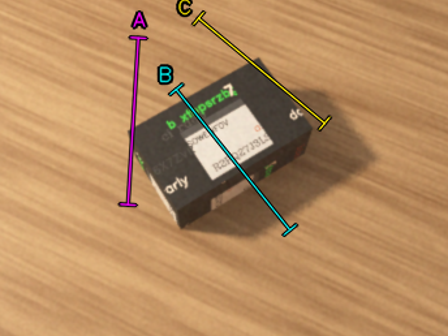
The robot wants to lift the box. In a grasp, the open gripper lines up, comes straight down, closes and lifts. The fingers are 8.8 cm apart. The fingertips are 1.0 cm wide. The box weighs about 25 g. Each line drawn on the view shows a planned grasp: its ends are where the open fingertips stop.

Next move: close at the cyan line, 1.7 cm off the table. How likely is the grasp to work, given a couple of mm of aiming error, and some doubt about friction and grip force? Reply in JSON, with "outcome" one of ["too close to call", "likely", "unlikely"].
{"outcome": "likely"}
